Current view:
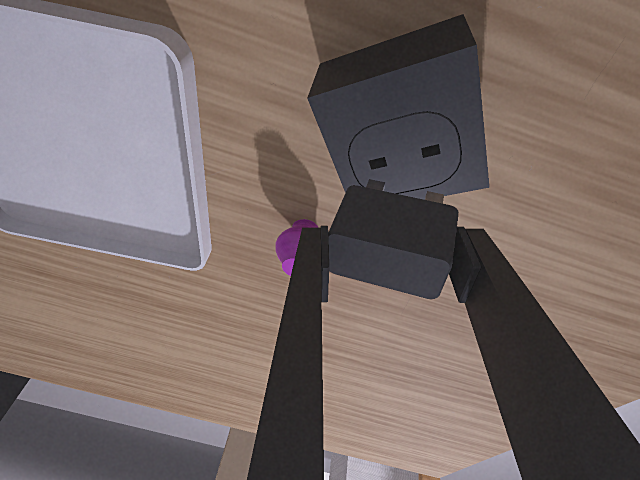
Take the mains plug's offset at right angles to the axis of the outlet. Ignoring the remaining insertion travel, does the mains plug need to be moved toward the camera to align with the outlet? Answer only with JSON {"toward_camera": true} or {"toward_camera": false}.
{"toward_camera": true}

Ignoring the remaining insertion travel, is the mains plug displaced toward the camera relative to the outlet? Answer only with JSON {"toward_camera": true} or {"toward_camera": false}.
{"toward_camera": false}

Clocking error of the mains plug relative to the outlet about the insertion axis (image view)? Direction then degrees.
CW 21 deg

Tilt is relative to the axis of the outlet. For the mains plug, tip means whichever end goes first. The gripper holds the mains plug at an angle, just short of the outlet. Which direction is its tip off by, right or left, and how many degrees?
Right, 11 degrees

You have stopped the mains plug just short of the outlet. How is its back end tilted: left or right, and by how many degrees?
Left, 11°

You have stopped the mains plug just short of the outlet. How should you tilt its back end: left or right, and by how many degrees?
Right, 11°
